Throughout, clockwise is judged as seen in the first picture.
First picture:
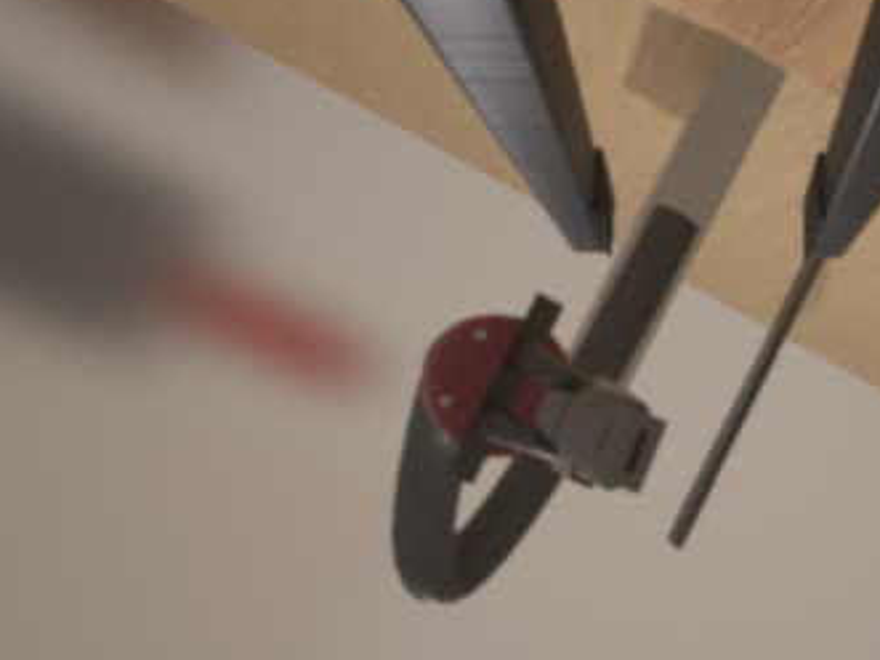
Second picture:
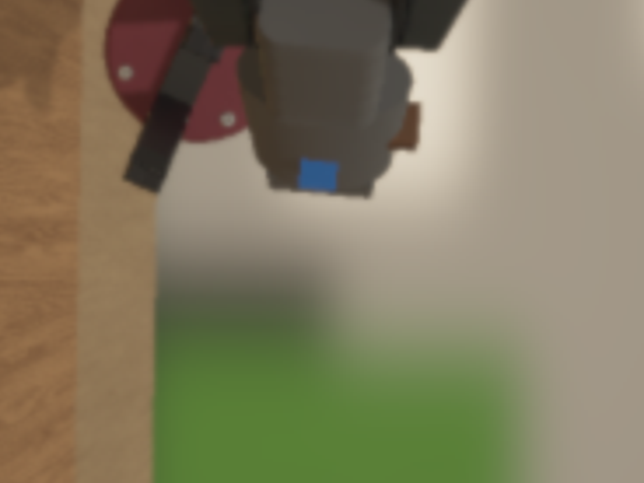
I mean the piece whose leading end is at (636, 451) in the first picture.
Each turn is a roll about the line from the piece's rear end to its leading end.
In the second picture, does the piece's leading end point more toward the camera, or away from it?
Away
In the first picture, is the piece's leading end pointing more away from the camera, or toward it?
Toward
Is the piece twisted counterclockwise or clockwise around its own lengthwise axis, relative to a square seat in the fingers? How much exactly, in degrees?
Counterclockwise, 4°
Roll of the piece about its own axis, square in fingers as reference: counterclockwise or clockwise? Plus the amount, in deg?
Counterclockwise, 4°
